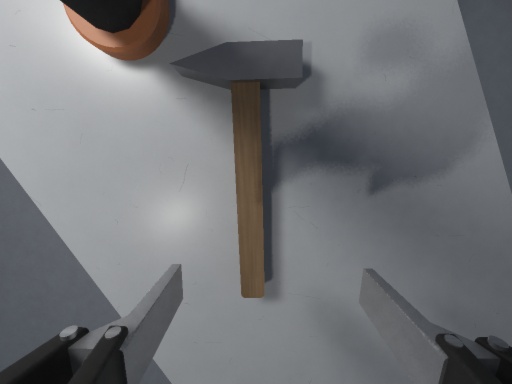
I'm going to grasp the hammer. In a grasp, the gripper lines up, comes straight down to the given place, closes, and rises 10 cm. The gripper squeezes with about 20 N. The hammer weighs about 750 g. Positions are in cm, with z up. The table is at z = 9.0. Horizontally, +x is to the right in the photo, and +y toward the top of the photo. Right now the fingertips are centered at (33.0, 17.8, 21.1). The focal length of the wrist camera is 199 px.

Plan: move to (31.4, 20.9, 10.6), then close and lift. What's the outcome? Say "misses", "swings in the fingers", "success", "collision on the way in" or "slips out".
swings in the fingers

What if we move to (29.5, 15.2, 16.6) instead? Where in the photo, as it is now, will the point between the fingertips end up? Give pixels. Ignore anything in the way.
(225, 275)

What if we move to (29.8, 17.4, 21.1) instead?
(217, 288)

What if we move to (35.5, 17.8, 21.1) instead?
(314, 282)

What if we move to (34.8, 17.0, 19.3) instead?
(295, 276)

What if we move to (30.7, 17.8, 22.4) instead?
(229, 299)

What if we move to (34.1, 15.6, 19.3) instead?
(285, 293)

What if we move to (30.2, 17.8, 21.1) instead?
(223, 283)
